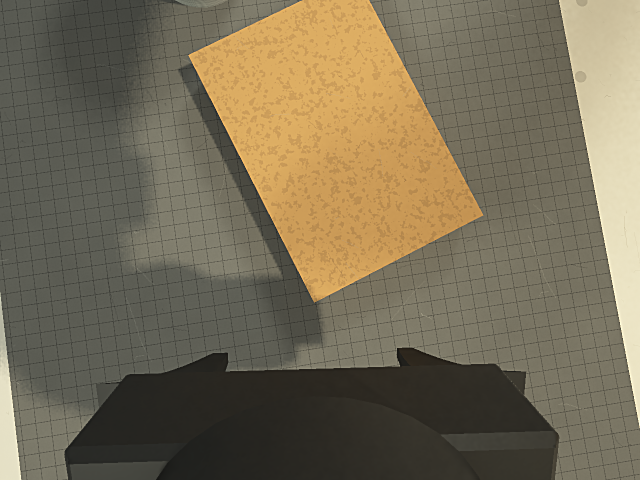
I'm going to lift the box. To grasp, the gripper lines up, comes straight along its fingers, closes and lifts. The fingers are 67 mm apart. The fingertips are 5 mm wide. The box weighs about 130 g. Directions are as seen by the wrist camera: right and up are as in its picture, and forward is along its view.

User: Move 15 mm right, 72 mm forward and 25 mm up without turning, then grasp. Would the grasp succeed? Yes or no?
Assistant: No
